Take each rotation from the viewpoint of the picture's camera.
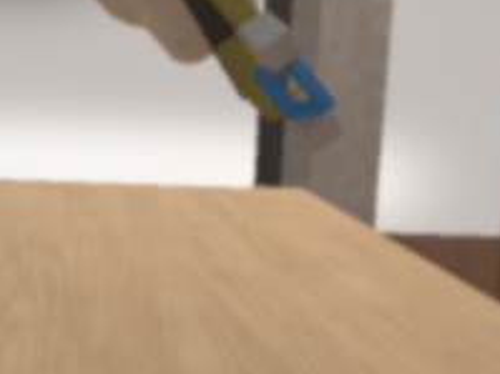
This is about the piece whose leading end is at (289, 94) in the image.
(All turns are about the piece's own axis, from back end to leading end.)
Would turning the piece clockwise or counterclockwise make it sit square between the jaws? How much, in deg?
clockwise, 16.4°

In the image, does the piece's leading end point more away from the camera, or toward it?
toward
